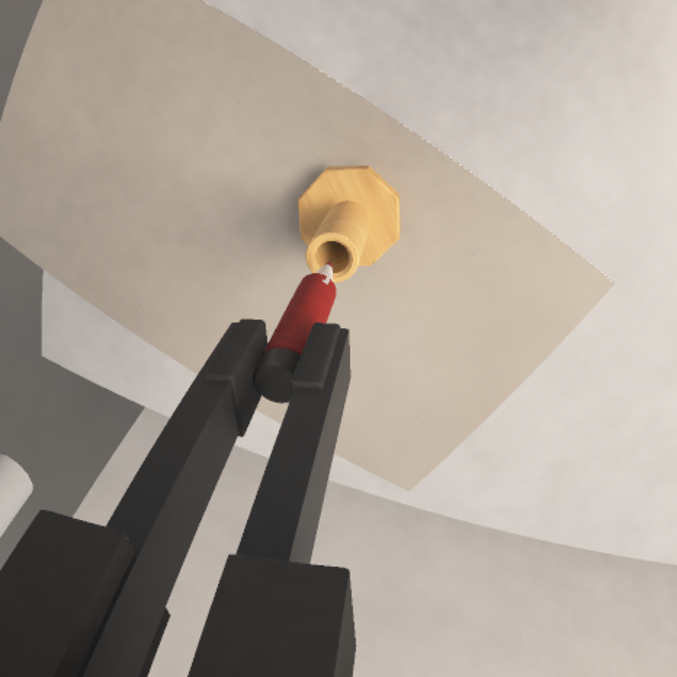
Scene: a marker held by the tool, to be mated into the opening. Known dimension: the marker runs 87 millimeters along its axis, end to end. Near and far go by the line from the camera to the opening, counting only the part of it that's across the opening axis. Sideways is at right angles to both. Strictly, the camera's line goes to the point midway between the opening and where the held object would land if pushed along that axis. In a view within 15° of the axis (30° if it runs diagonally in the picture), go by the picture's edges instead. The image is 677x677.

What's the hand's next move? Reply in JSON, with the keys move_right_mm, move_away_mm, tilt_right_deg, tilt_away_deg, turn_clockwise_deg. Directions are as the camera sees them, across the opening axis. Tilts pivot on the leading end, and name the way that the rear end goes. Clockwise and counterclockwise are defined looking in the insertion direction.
{"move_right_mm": 0.0, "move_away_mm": -0.1, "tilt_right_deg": 0, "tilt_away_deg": 0, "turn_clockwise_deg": 0}

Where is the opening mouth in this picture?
(331, 258)

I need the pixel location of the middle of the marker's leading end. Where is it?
(329, 263)

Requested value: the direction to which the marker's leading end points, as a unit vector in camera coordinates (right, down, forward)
[0.06, -0.43, 0.90]

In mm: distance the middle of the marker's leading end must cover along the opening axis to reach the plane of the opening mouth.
4.8 mm

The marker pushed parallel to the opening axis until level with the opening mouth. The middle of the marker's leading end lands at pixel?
(331, 258)

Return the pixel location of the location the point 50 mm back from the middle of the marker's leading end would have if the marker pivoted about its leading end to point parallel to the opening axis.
(304, 320)
